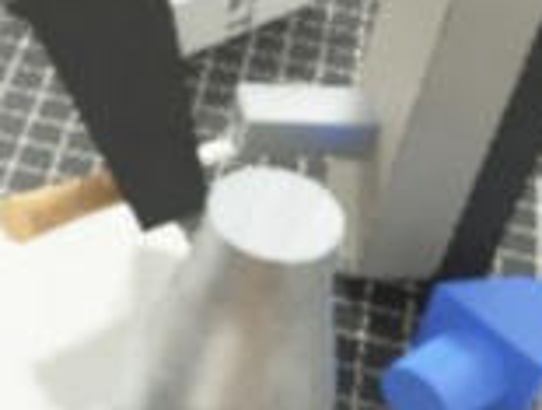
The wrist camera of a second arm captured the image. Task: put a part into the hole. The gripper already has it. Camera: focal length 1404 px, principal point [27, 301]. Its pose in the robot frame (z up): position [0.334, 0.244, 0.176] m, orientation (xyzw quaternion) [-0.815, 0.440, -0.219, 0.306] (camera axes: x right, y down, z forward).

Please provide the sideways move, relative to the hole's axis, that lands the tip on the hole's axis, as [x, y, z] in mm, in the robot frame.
[8.0, 5.4, -0.9]
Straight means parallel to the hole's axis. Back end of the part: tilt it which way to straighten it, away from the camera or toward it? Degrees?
Away from the camera, 31°
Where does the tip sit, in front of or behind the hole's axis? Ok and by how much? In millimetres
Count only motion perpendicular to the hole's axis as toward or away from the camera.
Can't tell exactly from this view: somewhere between 14.0 mm in front and 2.0 mm in front. A closer look or another angle would help.
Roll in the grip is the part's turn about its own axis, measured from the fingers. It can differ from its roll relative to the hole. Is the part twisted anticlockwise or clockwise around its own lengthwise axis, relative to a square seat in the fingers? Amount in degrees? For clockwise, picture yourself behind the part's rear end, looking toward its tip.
Can't tell exactly from this view: probably between 22° clockwise and 43° anticlockwise. I'd look again from closer, or from another side.
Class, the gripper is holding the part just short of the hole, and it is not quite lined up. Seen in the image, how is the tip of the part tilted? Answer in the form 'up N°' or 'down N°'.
up 15°
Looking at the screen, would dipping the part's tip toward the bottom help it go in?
Yes
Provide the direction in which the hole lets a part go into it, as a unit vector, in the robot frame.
[0.56, -0.83, 0.00]
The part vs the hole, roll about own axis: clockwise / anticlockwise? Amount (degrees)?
Unclear from this view: probably between 5° clockwise and 61° anticlockwise. I'd look again from closer, or from another side.
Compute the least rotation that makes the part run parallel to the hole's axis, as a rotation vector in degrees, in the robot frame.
[-6, -4, -34]
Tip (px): [226, 149]
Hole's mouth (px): [237, 120]
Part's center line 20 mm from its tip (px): [146, 176]
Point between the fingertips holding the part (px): [163, 187]
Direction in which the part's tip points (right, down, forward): [0.78, -0.30, 0.54]
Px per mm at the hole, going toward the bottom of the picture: 5.3
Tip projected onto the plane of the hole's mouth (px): [246, 149]
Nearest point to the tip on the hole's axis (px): [218, 119]
